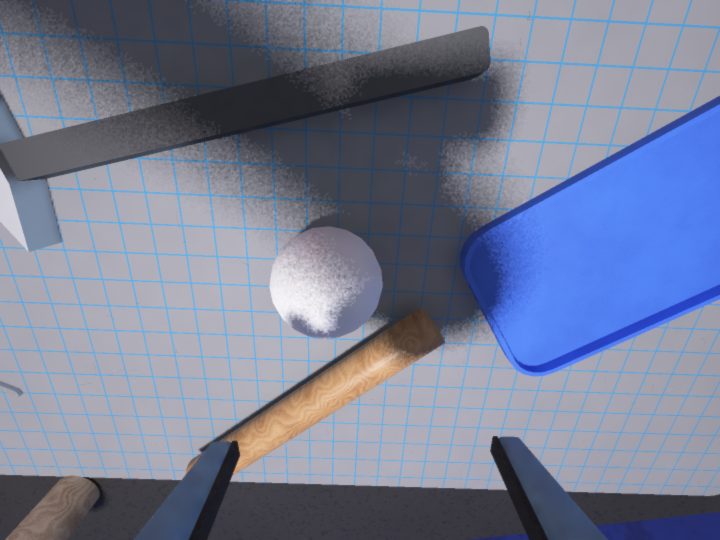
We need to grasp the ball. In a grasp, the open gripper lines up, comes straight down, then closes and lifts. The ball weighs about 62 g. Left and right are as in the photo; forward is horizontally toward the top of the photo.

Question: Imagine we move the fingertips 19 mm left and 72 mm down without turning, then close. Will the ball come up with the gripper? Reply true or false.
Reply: false

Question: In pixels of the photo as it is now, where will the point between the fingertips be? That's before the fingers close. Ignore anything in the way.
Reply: (326, 325)
